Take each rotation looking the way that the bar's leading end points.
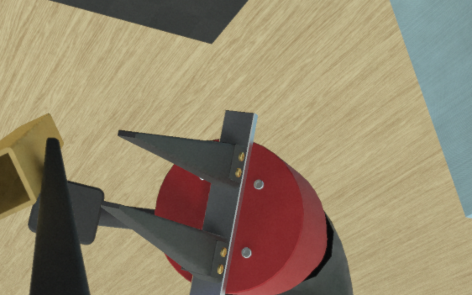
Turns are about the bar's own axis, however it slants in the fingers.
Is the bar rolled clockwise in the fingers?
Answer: no

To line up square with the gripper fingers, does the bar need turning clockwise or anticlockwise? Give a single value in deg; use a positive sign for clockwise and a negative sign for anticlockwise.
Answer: 25
